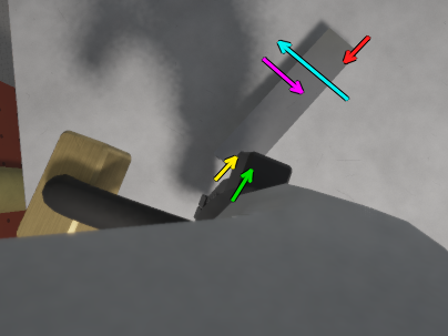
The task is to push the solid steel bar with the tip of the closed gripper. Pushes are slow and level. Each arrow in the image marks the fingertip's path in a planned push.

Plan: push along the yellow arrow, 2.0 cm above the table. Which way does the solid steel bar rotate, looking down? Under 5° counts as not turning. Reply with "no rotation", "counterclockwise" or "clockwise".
no rotation
